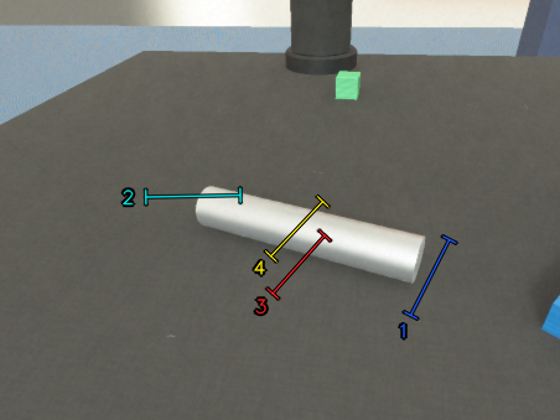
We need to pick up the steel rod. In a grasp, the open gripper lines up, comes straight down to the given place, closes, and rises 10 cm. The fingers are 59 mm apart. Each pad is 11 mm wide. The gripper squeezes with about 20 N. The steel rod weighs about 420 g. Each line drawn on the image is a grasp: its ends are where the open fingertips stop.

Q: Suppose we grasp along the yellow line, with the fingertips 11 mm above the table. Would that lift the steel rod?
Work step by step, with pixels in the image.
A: Open fingertips: [270, 256] and [322, 201]
Way in: clear.
The fingers overlap it by 13 mm from their tips.
Width at the pads: 23 mm
Once gripped, the pads press on it head-on.
Weight: about 420 g
Center of mass: [303, 230], 5 mm horizontally from the middle of where it's gripped
The pads can hold that.
Answer: Yes.
